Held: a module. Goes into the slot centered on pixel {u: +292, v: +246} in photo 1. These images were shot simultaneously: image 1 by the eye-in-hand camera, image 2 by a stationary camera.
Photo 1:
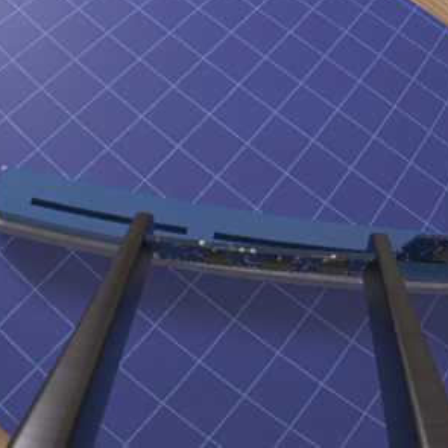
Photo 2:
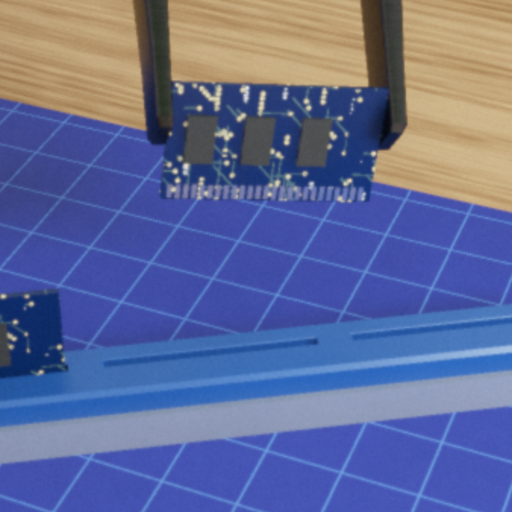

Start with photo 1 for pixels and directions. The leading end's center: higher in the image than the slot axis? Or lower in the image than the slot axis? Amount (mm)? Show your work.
Leading end at (256, 266), slot at (292, 246)
Gap along the axis ≈ 32.0 mm
Pushed straight in, it lands at (239, 289)
Its miss has a component of 45.5 px down in the image
Scale that way ≈ 2.88 px/mm
Offset = 45.5 / 2.88 = 15.8 mm
Answer: Lower, 15.8 mm

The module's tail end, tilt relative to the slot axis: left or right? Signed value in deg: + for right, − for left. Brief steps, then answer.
Leading end at (256, 266)
30 mm back along its center line: (260, 249)
If it were straight, that would be at (280, 235)
The difference has a component of 19.4 px left
At about 4.37 px/mm, that's 19.4 / 4.37 = 4.4 mm
Its tail end leans asin(4.4 / 30) = 8° that way, so its leading end points right
Answer: -8

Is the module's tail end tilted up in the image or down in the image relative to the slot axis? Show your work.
Leading end at (256, 266)
30 mm back along its center line: (260, 249)
If it were straight, that would be at (280, 235)
The difference has a component of 14.3 px down in the image
At about 4.2 px/mm, that's 14.3 / 4.2 = 3.4 mm
Its tail end leans asin(3.4 / 30) = 7° that way, so its leading end points up in the image
Answer: Down

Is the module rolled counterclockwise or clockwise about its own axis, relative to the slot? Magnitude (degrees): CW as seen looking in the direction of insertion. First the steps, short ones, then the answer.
Across its leading end, its midline runs from (163, 256) to (349, 273)
Matched to the slot, that would run from (163, 255) to (349, 274)
So it's rolled about 1° counterclockwise
Answer: Counterclockwise, 1°
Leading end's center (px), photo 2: (265, 199)
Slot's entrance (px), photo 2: (211, 351)
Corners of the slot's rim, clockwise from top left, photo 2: (103, 360), (315, 337), (317, 343), (104, 366)
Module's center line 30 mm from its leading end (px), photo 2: (281, 85)
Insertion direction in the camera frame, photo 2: [0.02, 0.81, 0.59]
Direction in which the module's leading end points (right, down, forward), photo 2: [-0.10, 0.88, 0.47]
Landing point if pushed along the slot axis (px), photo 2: (263, 301)

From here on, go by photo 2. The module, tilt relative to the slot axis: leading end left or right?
Left

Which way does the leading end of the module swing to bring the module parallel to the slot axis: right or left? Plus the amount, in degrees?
Right, 6°
